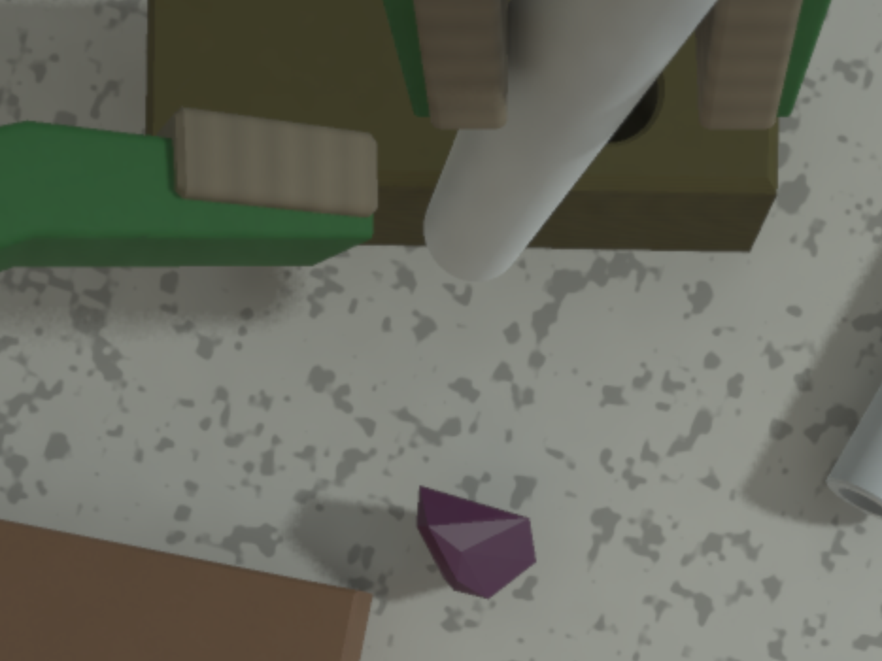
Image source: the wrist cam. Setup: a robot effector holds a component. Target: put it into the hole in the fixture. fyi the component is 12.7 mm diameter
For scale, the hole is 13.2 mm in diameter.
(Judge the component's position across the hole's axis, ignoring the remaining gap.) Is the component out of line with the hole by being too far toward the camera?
Yes
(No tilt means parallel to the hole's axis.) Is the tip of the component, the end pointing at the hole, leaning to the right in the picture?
No
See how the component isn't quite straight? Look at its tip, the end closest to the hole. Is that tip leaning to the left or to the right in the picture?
Left
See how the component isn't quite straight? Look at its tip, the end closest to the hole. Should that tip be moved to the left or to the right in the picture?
Right
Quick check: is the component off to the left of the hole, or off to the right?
It's off to the left.
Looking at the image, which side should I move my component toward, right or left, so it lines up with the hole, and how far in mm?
Right, 18 mm
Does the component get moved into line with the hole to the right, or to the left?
right
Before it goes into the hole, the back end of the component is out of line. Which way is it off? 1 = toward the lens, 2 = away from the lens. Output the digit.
1
